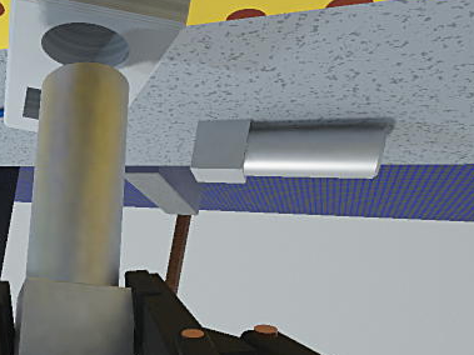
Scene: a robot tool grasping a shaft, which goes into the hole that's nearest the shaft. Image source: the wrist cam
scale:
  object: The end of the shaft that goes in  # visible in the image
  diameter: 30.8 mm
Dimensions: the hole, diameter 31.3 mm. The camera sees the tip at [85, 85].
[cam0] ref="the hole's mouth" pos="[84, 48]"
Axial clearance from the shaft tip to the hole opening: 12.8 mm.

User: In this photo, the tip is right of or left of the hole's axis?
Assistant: right
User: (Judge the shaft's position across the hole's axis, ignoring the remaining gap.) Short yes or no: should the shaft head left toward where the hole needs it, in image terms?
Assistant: Yes
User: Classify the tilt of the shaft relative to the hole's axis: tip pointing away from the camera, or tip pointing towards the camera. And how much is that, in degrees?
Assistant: 10 degrees away
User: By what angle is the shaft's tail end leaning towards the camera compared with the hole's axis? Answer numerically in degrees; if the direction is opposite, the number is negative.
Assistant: 10
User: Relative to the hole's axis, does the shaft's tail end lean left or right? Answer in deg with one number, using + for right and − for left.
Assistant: 5
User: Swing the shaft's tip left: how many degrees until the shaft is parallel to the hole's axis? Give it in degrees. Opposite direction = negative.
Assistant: -5
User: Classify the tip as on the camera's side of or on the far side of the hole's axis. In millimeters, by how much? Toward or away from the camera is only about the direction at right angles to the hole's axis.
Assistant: 0 mm
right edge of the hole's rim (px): [128, 54]
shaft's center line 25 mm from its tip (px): [80, 151]
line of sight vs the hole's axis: 63 degrees
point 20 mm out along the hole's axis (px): [74, 104]
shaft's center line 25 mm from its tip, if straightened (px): [72, 155]
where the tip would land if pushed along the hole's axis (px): [91, 49]
